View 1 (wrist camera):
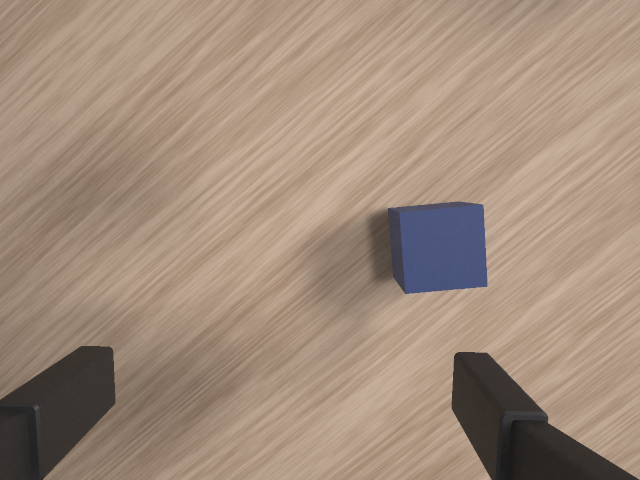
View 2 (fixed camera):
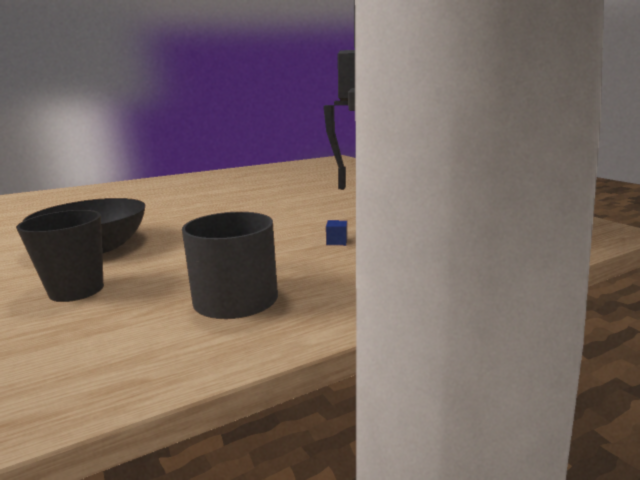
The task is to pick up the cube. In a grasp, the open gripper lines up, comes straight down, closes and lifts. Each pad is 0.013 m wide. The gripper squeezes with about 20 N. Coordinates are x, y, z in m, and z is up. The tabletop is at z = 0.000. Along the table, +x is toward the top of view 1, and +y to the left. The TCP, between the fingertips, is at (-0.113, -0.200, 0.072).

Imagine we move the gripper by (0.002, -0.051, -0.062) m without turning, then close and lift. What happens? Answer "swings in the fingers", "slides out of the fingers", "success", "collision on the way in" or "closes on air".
closes on air

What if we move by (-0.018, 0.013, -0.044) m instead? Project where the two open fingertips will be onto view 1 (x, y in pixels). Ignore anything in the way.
(140, 371) and (380, 375)

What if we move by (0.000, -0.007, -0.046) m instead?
(192, 321) and (434, 325)

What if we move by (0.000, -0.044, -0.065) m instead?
(300, 307) and (517, 311)
